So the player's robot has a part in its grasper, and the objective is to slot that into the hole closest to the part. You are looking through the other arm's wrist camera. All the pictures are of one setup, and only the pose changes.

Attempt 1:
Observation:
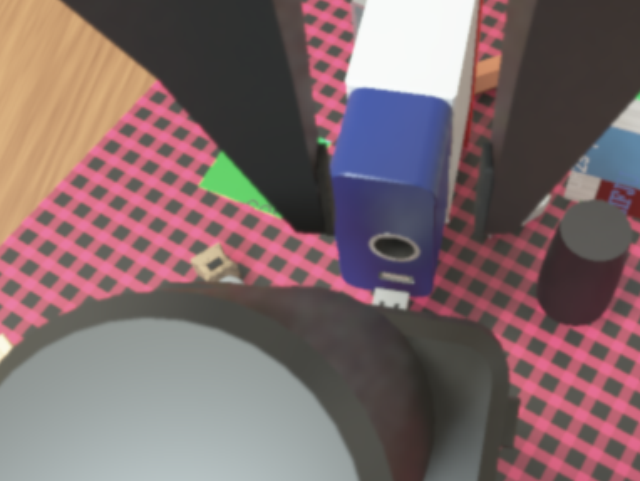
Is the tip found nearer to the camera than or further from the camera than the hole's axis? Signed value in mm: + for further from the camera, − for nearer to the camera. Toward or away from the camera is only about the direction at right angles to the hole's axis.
0.0
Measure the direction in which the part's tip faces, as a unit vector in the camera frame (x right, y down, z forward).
[0.18, -0.88, 0.44]
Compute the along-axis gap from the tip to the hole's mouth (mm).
6.3 mm

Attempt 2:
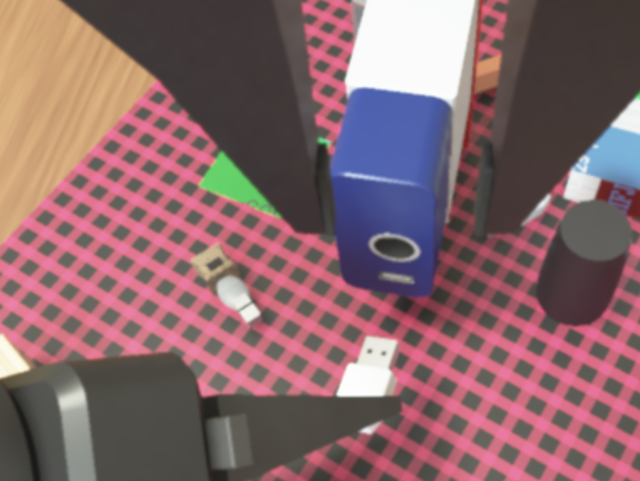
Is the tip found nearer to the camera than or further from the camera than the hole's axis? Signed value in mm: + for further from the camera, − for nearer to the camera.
+3.4
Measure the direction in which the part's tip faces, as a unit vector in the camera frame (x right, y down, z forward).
[0.30, -0.85, 0.43]
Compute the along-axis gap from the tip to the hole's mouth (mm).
23.7 mm

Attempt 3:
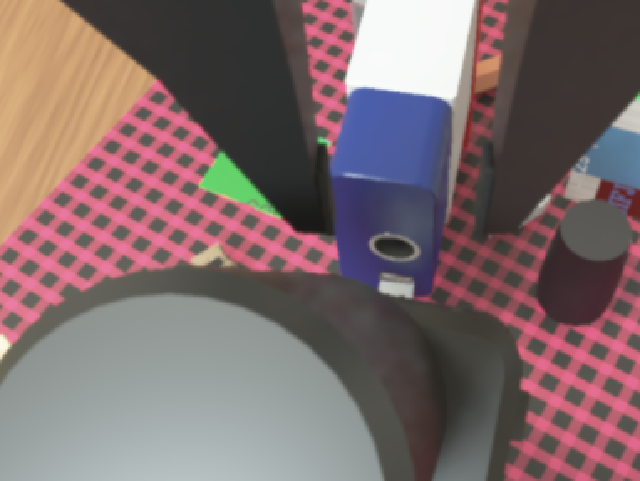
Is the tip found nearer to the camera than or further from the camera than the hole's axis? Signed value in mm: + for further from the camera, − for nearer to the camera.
-1.3
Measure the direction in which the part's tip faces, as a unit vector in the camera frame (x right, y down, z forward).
[0.13, -0.88, 0.45]
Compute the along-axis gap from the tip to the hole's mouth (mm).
3.4 mm

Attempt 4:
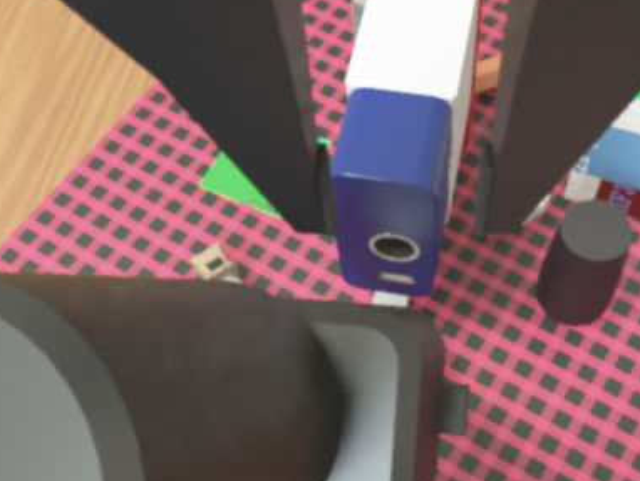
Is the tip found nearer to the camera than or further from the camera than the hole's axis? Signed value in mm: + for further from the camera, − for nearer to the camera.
0.0
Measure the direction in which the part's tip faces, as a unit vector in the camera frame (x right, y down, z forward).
[0.17, -0.88, 0.45]
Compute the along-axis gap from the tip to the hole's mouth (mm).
7.6 mm

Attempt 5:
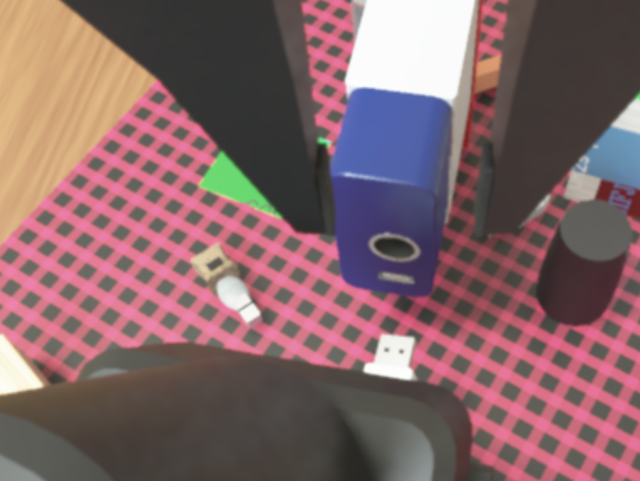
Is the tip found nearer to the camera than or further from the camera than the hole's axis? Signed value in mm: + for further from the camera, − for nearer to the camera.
-2.8
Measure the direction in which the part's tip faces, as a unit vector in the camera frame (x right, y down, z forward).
[0.22, -0.87, 0.44]
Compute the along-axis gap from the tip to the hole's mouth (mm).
24.3 mm

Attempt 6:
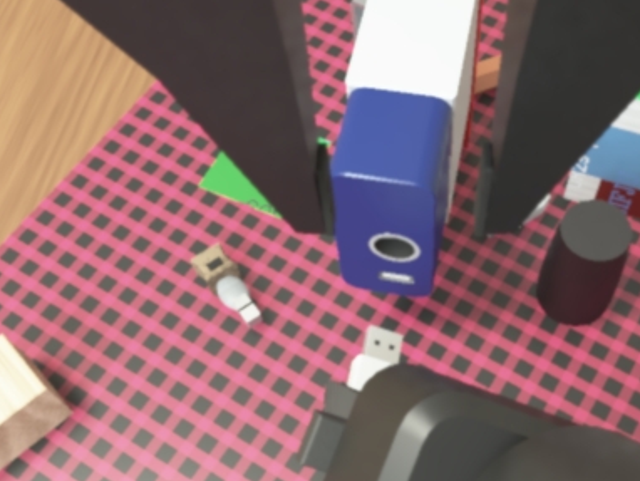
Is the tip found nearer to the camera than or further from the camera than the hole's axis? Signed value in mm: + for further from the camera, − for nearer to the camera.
-5.1
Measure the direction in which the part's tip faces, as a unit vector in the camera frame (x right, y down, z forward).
[0.16, -0.88, 0.45]
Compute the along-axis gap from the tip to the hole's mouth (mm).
24.0 mm

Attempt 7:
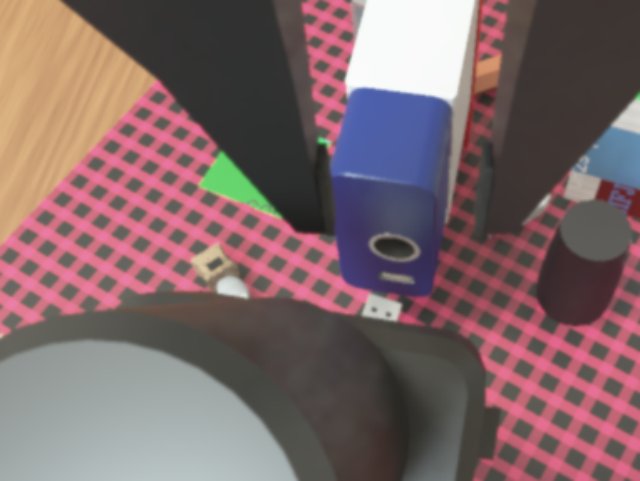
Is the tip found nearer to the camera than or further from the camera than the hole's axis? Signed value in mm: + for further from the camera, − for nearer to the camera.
-1.4
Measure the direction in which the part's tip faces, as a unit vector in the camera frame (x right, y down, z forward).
[0.27, -0.86, 0.44]
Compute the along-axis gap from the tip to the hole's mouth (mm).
10.6 mm

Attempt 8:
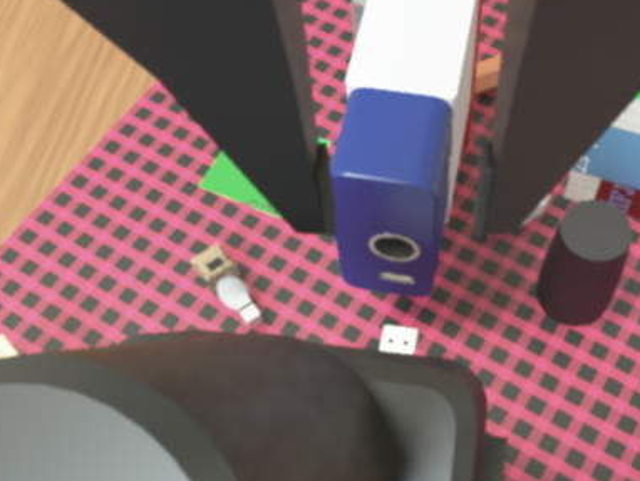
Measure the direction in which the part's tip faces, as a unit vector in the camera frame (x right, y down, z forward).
[0.17, -0.91, 0.37]
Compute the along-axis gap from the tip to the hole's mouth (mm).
19.6 mm
